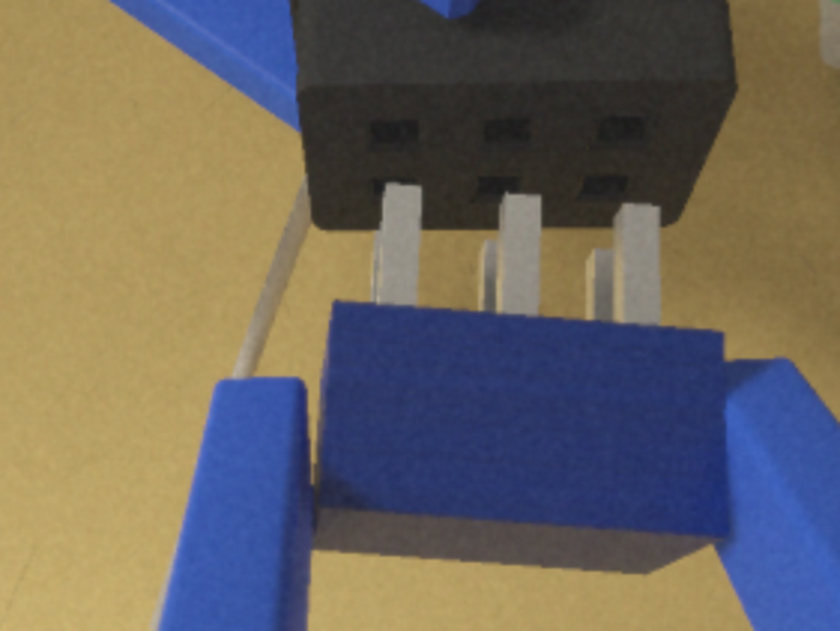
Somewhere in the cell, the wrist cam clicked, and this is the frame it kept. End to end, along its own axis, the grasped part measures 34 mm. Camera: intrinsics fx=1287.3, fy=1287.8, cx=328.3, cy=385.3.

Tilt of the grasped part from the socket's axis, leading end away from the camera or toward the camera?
toward

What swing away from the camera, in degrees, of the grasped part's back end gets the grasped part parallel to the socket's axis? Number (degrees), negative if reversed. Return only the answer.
-3

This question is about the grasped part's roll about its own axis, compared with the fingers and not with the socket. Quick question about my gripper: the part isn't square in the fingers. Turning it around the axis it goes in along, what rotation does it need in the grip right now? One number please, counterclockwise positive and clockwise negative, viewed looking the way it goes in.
5°

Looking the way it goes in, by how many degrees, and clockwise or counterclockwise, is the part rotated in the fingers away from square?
It's rotated 5° clockwise away from square.

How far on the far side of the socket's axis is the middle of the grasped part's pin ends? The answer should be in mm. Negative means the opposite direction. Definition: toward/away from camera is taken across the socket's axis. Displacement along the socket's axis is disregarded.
-2.3

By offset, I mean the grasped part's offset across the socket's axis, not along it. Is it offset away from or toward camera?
Toward

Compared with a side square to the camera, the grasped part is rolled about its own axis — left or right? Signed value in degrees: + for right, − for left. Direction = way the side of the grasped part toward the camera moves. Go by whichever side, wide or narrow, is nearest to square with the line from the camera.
10

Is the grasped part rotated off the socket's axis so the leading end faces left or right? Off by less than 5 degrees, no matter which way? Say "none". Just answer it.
none

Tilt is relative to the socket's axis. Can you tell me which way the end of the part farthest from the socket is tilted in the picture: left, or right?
Left

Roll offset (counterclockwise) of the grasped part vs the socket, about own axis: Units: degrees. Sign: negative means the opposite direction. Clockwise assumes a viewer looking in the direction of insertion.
-6
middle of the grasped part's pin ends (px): [509, 225]
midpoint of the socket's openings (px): [504, 163]
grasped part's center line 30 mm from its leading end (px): [500, 503]
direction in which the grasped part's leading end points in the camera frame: [0.07, -0.96, 0.28]
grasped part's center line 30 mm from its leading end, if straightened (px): [519, 500]
